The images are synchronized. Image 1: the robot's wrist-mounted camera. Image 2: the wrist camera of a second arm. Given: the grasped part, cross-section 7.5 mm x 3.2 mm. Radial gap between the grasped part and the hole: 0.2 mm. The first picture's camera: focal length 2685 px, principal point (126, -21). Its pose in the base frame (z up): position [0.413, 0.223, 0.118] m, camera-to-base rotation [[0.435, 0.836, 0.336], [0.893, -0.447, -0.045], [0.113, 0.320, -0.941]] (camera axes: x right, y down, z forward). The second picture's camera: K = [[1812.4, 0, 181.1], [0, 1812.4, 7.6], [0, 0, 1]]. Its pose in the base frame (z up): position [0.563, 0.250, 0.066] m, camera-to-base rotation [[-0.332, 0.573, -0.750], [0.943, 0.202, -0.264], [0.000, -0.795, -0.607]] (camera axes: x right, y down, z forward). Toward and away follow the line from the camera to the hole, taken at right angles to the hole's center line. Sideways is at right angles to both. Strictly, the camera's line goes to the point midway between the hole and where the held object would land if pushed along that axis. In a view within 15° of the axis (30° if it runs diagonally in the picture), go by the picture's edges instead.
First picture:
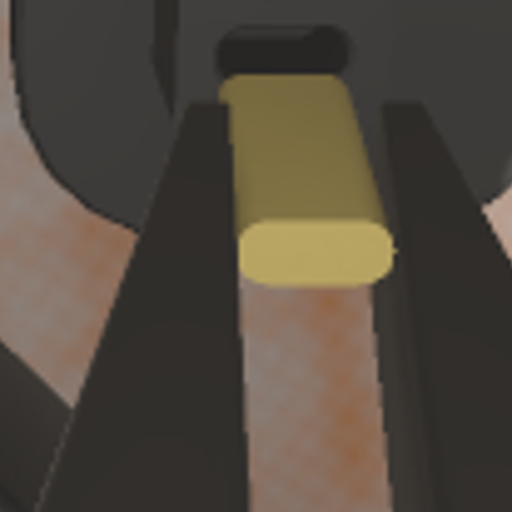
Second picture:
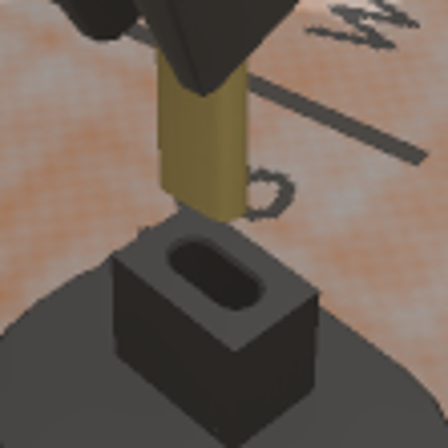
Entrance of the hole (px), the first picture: (284, 58)
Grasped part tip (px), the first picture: (283, 100)
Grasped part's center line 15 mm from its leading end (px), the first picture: (300, 182)
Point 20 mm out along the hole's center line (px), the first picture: (349, 191)
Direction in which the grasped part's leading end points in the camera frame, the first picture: [0.00, -0.23, 0.97]
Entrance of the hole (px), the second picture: (214, 272)
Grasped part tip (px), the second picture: (203, 195)
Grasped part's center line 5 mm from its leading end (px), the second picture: (202, 135)
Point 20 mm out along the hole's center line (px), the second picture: (218, 56)
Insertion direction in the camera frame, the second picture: [0.00, 0.79, 0.61]
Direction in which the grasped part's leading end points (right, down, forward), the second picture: [0.01, 0.87, 0.49]
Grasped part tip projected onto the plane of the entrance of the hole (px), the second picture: (202, 263)
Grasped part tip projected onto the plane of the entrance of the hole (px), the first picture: (264, 59)

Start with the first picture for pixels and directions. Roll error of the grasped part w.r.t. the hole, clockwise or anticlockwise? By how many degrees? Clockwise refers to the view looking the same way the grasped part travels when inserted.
1.3° anticlockwise

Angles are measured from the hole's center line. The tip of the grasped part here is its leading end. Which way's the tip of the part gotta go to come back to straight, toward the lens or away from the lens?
Toward

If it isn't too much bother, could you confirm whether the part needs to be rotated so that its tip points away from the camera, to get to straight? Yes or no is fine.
No

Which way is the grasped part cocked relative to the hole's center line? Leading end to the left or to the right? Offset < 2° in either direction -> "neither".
Right

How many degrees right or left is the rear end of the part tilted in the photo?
3.7° left.
